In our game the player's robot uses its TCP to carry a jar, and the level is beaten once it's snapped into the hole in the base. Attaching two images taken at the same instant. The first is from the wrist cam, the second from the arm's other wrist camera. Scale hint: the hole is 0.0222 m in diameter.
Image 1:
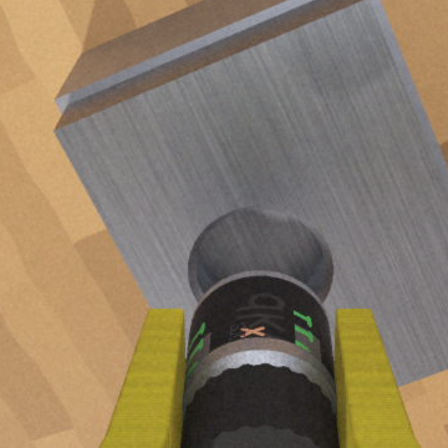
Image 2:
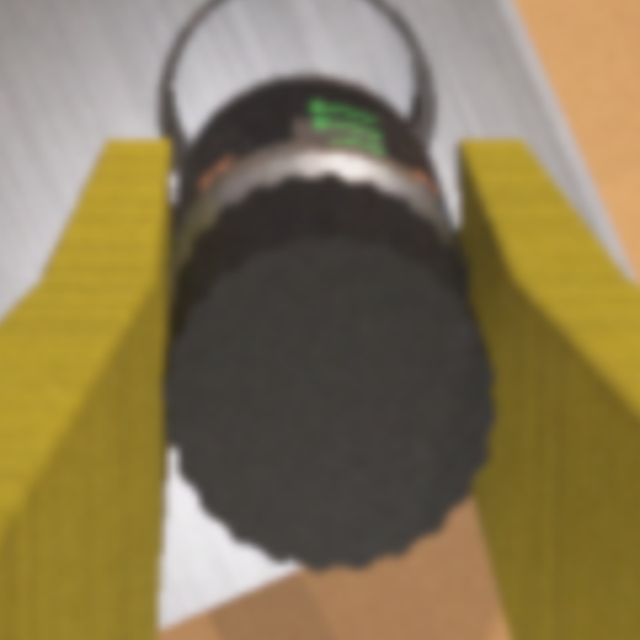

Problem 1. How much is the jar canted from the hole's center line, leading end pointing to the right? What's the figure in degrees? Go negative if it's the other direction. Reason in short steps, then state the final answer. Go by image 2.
Leading end at (306, 198)
30 mm back along its center line: (324, 360)
If it were straight, that would be at (324, 360)
The difference has a component of 0.0 px to the right
At about 16.15 px/mm, that's 0.0 / 16.15 = 0.0 mm
Its back end leans asin(0.0 / 30) = 0° that way
=> 0
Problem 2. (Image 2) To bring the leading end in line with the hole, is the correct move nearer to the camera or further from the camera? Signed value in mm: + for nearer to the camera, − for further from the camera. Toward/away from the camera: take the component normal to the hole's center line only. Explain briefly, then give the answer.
Image 2: leading end at (306, 198), hole at (296, 108)
Image 1: leading end at (259, 324), hole at (260, 271)
Let g be the gap along the axis, d the offset away from image 2's camera, and s the offset to the right in image 2
s ≈ -0.1 mm
In image 2 it looks 6.8 mm out along the axis: 0.28 g + 0.96 d = 6.8
In image 1 it looks 7.8 mm out along the axis: 0.49 g - 0.86 d + 0.1 s = 7.8
Solving: g = 18.8 mm, d = 1.6 mm
=> 1.6
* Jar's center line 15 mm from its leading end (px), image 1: (259, 384)
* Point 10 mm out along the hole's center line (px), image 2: (300, 142)
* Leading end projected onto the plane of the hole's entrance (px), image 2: (298, 127)
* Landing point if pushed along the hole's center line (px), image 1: (259, 263)
